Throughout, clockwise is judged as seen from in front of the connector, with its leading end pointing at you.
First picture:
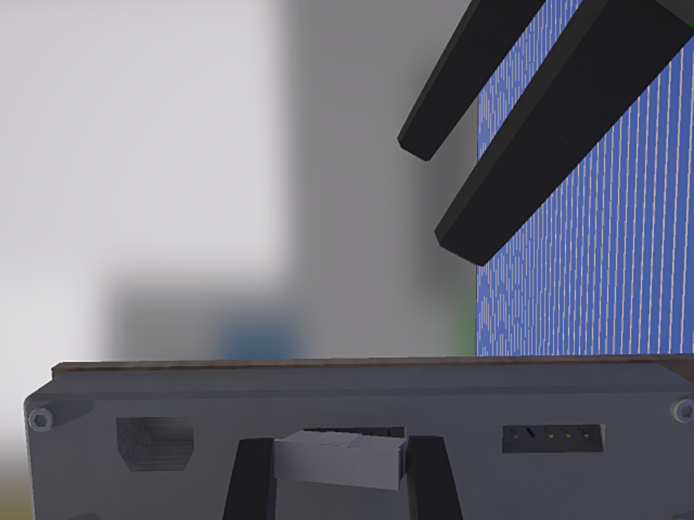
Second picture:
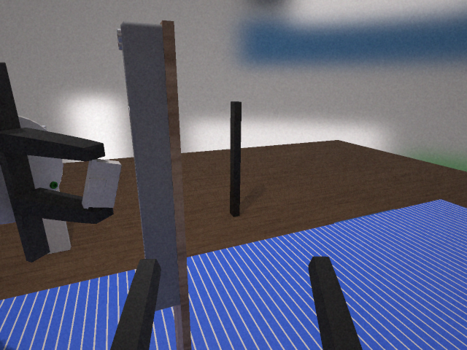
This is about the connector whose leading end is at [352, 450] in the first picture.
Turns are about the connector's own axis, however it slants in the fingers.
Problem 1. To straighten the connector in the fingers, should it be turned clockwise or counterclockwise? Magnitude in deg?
Clockwise, 2°
